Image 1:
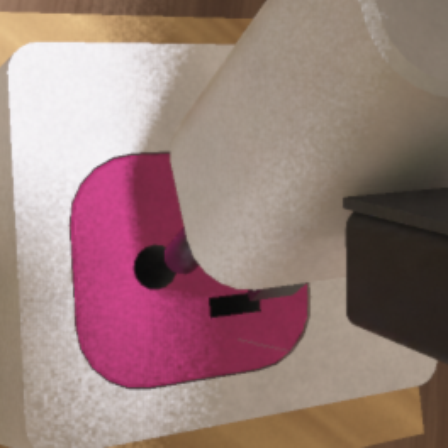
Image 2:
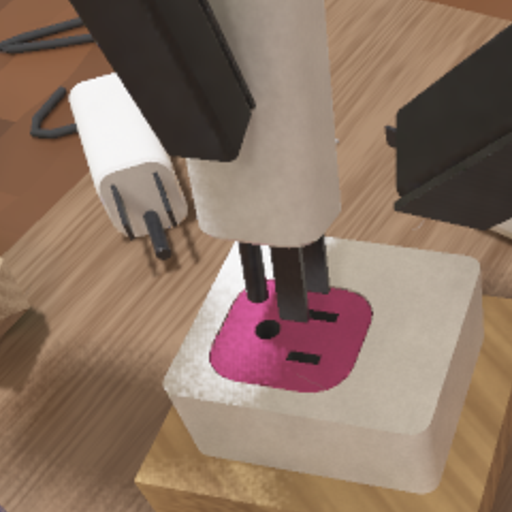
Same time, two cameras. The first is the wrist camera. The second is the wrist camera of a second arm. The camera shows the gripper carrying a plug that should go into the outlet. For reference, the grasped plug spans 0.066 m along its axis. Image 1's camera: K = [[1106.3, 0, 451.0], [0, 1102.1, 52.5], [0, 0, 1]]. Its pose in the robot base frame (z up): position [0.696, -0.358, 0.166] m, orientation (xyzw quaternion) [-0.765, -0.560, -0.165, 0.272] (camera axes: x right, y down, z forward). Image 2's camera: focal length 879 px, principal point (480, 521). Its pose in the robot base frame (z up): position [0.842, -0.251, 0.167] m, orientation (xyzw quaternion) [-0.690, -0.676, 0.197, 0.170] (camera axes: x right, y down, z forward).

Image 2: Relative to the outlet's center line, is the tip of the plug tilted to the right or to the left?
Left
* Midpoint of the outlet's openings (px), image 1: (196, 262)
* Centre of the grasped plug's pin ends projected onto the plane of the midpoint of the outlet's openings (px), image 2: (293, 331)
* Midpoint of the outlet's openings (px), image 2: (291, 333)
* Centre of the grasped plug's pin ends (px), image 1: (223, 253)
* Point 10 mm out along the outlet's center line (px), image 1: (225, 256)
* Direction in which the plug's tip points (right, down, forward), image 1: [-0.50, 0.51, 0.70]
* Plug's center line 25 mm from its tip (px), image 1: (298, 172)
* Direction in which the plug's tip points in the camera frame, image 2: [-0.03, 0.73, 0.69]
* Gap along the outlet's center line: 9 mm
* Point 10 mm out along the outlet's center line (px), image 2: (281, 301)
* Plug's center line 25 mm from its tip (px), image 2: (267, 190)
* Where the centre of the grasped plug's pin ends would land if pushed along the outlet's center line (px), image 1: (197, 259)

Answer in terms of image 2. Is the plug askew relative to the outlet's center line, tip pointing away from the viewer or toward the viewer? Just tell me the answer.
Toward
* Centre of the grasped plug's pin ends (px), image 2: (283, 302)
